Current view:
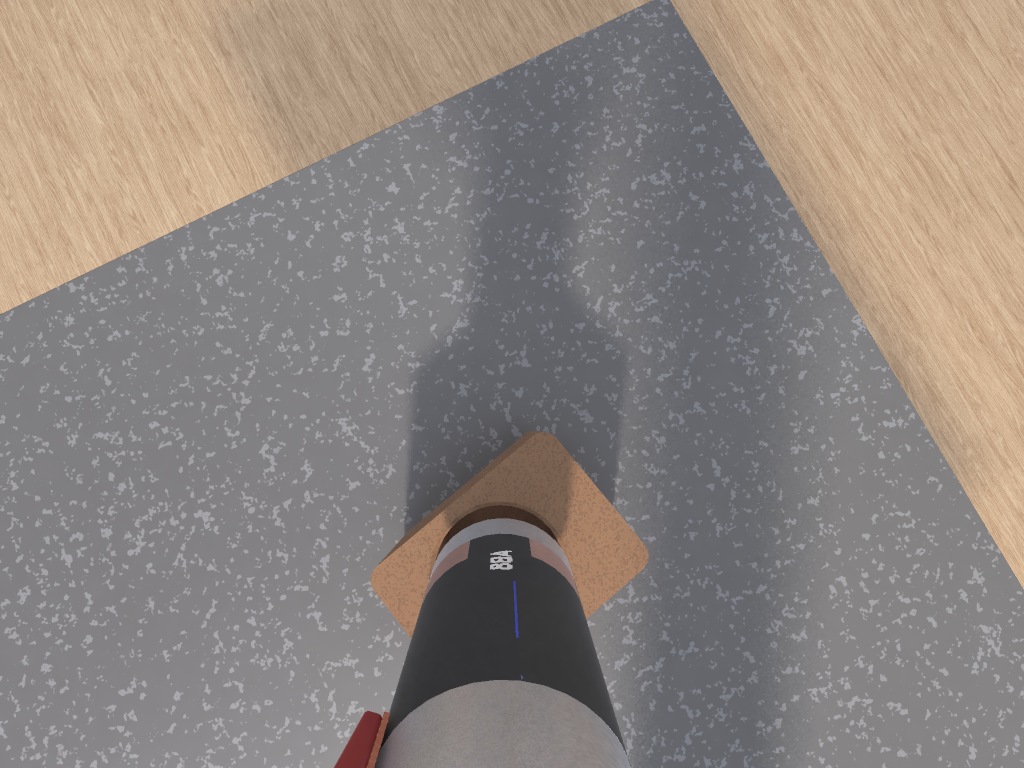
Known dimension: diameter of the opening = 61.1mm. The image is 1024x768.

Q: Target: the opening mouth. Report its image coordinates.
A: [500, 573]

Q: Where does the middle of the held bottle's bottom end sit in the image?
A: [501, 584]

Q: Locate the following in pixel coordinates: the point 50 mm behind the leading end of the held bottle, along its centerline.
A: [502, 672]

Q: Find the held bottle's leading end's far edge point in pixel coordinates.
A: [501, 645]

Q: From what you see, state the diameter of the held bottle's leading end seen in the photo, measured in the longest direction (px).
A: 131 px

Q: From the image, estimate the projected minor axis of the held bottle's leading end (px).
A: 124 px

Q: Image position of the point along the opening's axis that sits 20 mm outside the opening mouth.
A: [500, 588]

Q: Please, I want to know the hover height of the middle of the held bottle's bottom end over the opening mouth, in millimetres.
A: 20.0 mm

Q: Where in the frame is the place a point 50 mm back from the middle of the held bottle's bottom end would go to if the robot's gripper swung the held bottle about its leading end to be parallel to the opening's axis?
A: [502, 641]

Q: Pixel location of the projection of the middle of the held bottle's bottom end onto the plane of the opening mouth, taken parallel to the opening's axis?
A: [501, 569]

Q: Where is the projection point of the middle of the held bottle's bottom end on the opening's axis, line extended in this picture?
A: [500, 588]

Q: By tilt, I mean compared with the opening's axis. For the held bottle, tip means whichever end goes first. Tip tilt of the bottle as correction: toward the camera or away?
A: As correction, the tip should be tilted 11.1° away from the camera.

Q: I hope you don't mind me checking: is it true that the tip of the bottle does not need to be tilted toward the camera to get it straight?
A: Yes

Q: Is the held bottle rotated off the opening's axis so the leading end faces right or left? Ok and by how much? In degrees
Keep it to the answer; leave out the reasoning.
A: 0.0 deg

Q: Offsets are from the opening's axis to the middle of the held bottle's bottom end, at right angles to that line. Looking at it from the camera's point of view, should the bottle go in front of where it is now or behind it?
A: behind

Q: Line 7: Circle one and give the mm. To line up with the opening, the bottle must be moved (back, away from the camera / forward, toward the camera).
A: Back, away from the camera, 1.8 mm
